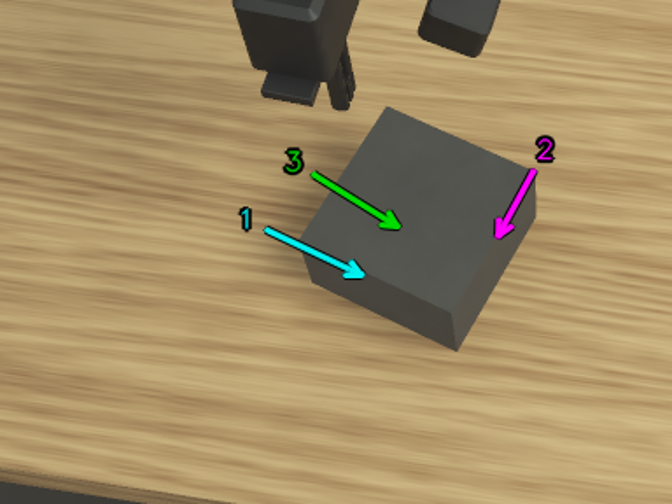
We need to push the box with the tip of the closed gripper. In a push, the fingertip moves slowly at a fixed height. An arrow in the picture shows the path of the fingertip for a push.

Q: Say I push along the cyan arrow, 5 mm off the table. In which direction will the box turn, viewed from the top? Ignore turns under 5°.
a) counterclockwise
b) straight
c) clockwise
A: a
